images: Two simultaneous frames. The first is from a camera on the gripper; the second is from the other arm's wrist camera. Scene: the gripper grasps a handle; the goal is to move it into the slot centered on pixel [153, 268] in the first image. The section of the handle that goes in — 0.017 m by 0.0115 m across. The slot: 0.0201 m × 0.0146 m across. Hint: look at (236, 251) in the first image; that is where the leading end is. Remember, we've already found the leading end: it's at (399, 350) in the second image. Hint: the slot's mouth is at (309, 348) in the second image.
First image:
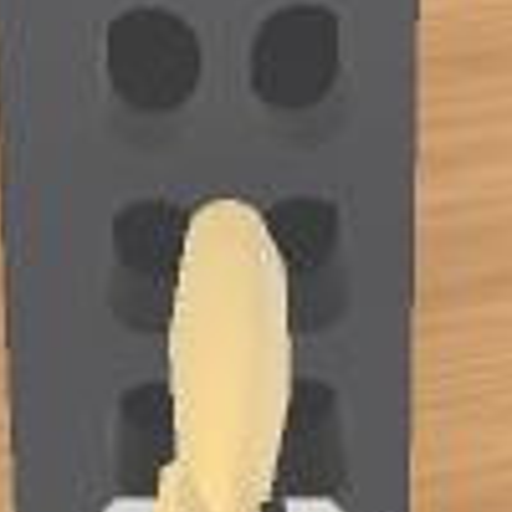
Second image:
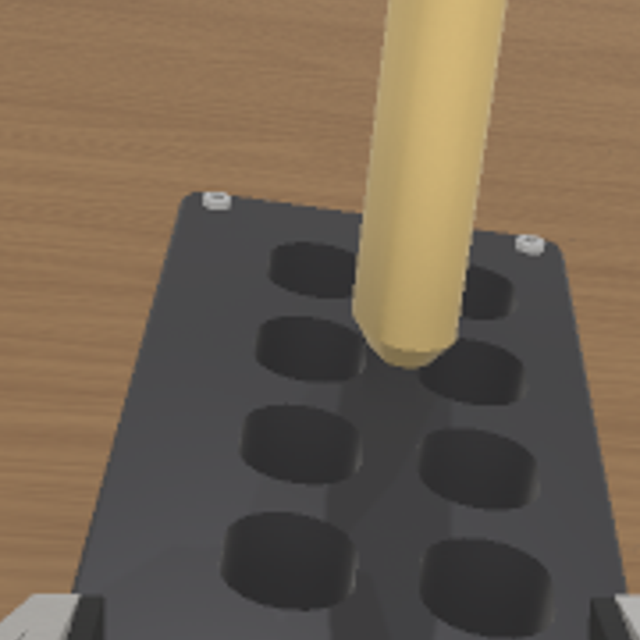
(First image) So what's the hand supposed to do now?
Turn the handle 25° clockwise, as seen from its back end. Move the handle 11.8 mm to the left and 2.8 mm toward the bottom of the picture. Then push it straight in.
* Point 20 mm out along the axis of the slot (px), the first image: (151, 304)
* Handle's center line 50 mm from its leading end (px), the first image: (230, 350)
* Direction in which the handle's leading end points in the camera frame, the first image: [0.05, -0.31, 0.95]
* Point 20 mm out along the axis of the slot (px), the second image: (330, 205)
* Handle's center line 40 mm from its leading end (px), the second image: (439, 54)
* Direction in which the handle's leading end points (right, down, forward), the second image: [-0.09, 0.86, 0.50]
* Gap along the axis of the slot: 0.3 mm
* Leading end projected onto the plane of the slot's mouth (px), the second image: (399, 352)
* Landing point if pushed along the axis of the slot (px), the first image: (236, 250)
